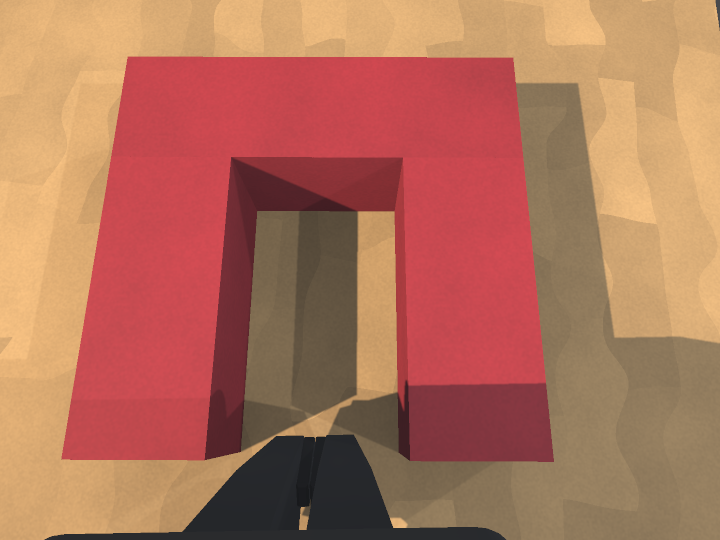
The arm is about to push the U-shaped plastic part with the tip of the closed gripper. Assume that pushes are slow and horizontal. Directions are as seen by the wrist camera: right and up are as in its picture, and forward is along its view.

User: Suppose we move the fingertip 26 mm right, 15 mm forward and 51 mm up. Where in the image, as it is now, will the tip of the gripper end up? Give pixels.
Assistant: (422, 223)

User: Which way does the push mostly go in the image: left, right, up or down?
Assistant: up

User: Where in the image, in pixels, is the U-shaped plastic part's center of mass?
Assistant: (320, 234)

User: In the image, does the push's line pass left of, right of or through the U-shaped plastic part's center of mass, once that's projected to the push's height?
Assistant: Right of it

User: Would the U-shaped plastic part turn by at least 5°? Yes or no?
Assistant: Yes

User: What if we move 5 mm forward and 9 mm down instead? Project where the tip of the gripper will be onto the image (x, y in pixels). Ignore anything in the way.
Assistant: (317, 477)

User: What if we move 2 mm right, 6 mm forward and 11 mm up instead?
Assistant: (328, 387)

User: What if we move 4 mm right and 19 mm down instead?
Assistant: (332, 533)

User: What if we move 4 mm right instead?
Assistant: (332, 445)
